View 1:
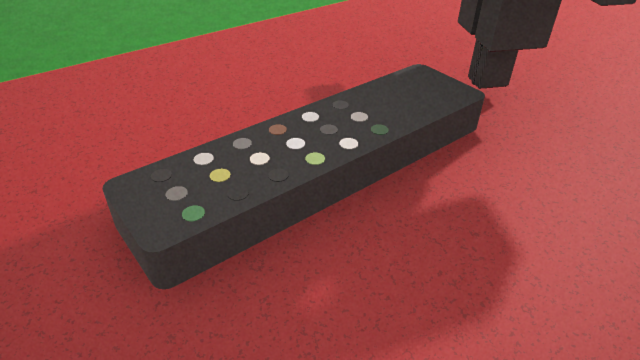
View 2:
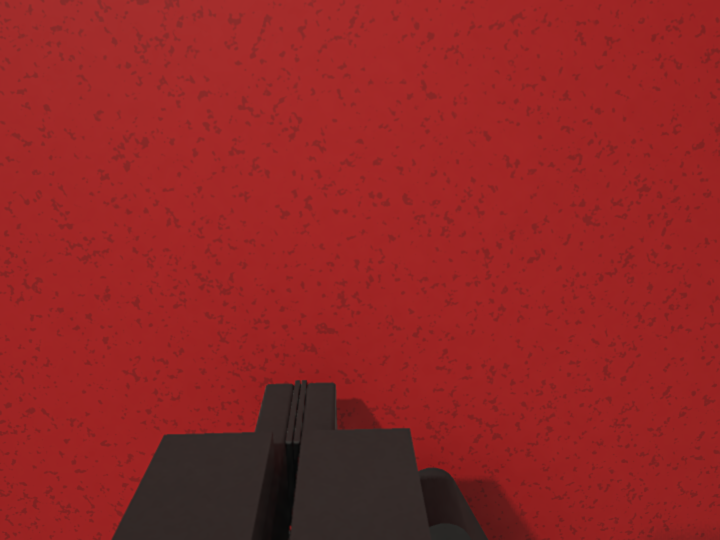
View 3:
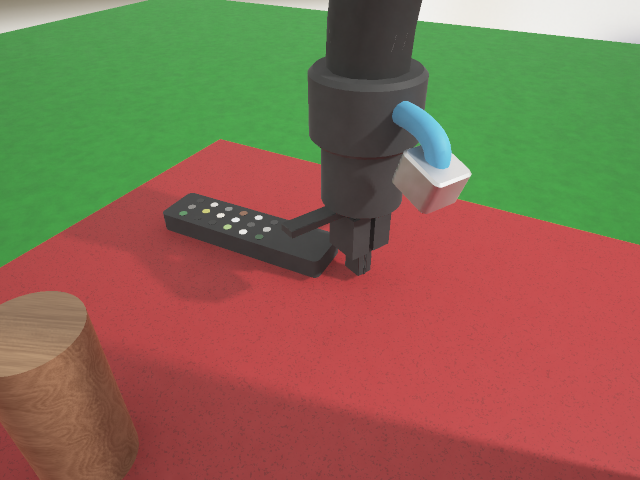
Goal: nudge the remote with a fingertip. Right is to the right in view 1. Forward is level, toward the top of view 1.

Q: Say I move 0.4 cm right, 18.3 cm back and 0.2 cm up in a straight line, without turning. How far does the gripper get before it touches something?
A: All the way
